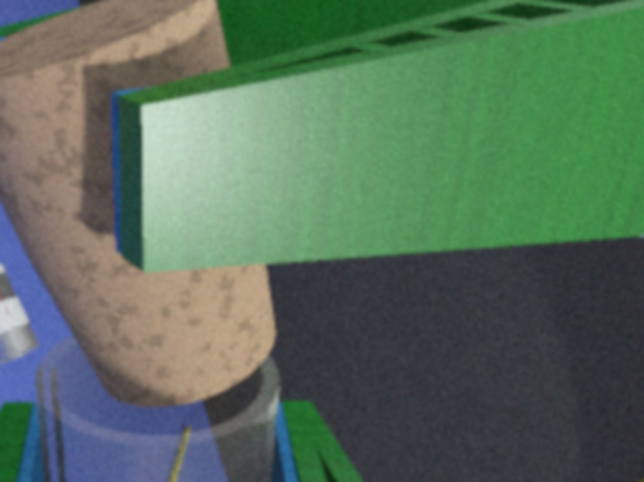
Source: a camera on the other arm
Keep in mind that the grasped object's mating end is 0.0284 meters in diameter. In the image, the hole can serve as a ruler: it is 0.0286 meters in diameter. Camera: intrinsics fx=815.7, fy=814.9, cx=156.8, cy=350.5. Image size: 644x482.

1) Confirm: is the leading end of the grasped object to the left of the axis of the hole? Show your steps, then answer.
Leading end at (186, 350), hole at (157, 372)
Gap along the axis ≈ 4.0 mm
Pushed straight in, it lands at (185, 376)
Its miss has a component of 28.2 px to the right
Scale that way ≈ 7.43 px/mm
Offset = 28.2 / 7.43 = 3.8 mm
Answer: No

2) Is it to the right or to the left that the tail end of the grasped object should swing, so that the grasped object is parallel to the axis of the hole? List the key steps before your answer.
Leading end at (186, 350)
30 mm back along its center line: (111, 135)
If it were straight, that would be at (190, 121)
The difference has a component of 79.1 px to the left
At about 8.83 px/mm, that's 79.1 / 8.83 = 9.0 mm
Its tail end leans asin(9.0 / 30) = 17° that way, so its leading end points to the right
Answer: Right

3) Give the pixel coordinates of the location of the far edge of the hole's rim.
(159, 322)

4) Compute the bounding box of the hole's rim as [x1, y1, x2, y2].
[51, 323, 263, 434]
